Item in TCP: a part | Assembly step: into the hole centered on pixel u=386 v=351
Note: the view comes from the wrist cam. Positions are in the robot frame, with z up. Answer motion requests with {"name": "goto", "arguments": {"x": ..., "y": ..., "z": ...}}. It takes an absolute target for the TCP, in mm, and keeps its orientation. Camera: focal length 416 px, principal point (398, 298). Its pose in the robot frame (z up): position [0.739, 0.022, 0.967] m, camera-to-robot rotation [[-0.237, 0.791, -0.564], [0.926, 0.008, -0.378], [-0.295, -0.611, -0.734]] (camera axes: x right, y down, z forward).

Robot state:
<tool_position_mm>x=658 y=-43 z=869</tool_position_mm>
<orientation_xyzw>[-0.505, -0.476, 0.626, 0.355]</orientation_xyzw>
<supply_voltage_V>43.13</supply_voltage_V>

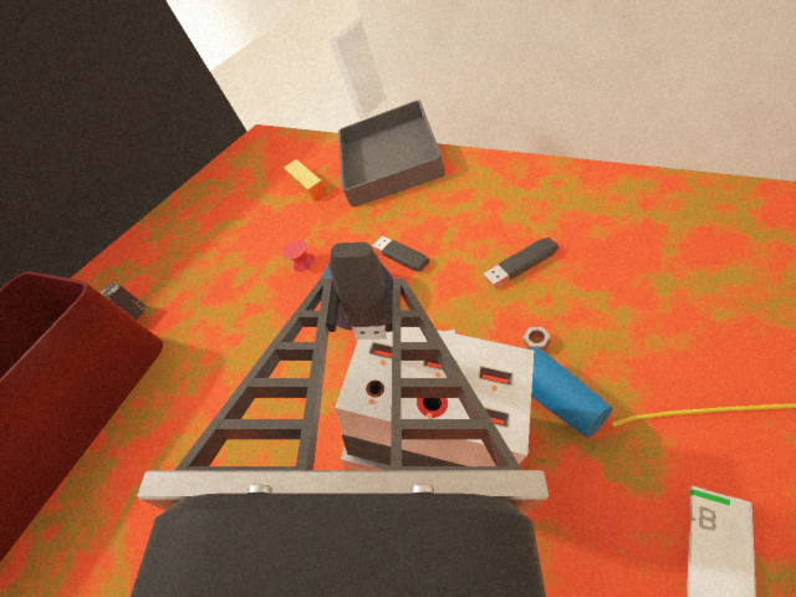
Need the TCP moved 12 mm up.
{"name": "goto", "arguments": {"x": 658, "y": -43, "z": 881}}
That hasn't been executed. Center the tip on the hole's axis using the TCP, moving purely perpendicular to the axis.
{"name": "goto", "arguments": {"x": 660, "y": -37, "z": 867}}
